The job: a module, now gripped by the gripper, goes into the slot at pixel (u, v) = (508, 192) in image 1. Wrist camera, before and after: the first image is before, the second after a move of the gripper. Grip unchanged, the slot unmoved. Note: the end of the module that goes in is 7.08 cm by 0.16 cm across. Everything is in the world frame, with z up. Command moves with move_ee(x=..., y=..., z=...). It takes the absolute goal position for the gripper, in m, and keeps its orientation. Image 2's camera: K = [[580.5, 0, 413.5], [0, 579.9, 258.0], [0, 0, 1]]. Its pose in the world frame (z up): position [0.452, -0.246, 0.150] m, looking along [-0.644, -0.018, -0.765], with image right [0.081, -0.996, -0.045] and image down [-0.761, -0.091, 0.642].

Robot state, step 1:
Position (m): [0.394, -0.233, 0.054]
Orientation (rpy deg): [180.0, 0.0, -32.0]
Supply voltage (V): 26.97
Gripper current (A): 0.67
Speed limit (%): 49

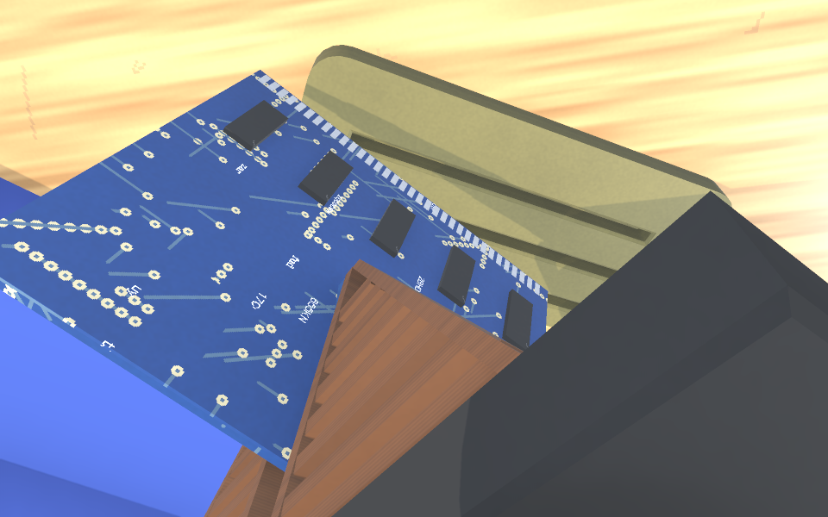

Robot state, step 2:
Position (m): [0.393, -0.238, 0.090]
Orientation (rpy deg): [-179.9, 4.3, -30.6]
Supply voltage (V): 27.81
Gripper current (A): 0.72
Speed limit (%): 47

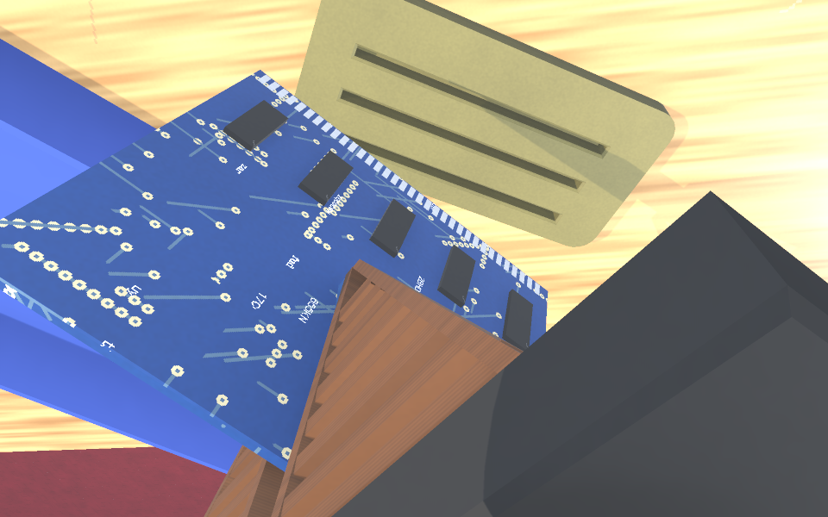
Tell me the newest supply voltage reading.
27.81 V
